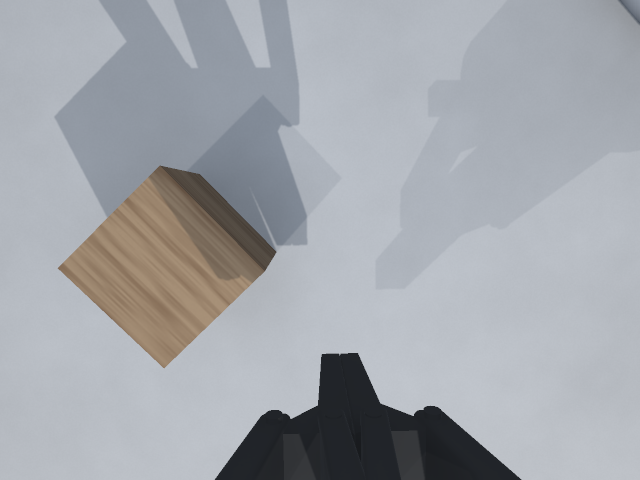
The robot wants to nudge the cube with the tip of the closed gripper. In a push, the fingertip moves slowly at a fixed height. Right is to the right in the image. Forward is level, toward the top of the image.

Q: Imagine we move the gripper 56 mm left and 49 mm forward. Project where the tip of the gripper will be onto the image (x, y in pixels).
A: [183, 240]

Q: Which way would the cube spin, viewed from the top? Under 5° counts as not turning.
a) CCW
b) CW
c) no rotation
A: a

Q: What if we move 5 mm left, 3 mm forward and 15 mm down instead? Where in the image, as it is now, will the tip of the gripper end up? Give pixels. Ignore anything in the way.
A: [325, 348]

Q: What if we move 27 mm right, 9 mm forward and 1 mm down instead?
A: [410, 346]

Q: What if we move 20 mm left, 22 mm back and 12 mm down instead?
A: [288, 410]
